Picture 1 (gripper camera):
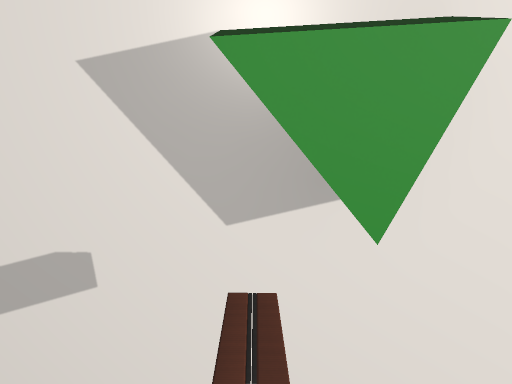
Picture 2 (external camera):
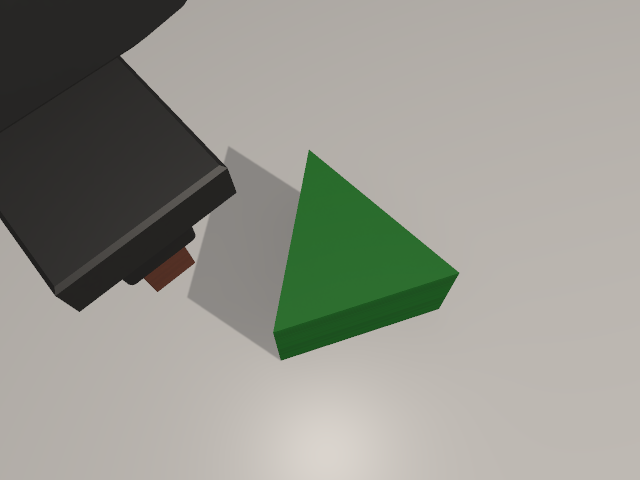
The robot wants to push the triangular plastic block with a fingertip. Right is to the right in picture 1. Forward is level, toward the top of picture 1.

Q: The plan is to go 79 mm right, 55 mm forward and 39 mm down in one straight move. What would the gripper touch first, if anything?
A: The triangular plastic block
